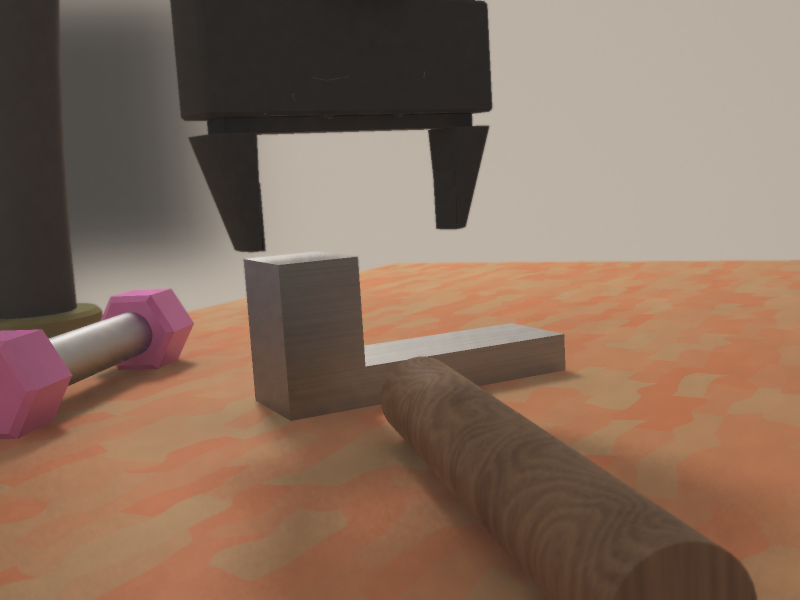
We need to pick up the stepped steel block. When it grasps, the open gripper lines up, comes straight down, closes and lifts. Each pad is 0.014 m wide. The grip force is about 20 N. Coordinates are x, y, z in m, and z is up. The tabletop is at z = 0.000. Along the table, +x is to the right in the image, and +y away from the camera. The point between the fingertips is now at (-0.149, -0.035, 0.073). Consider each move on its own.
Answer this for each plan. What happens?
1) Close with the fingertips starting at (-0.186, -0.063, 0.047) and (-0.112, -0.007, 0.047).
The fingers miss it, and close on air.
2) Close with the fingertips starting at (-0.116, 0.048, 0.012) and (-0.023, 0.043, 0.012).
A finger hits the stepped steel block on the way in.
